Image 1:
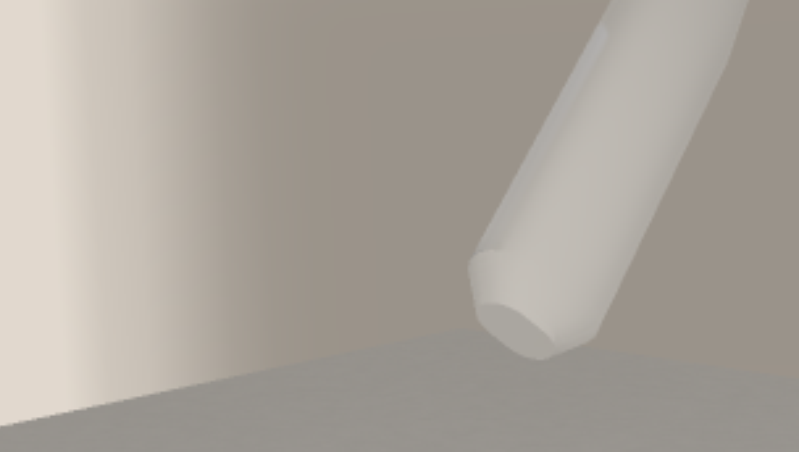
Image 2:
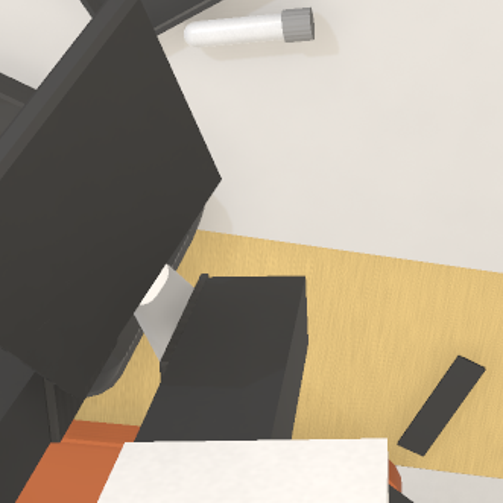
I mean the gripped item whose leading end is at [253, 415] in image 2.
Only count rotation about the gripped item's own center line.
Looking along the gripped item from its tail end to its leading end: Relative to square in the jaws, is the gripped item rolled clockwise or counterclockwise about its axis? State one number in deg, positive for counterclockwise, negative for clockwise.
-28.5

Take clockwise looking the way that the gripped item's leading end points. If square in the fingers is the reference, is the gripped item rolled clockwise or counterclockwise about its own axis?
Clockwise
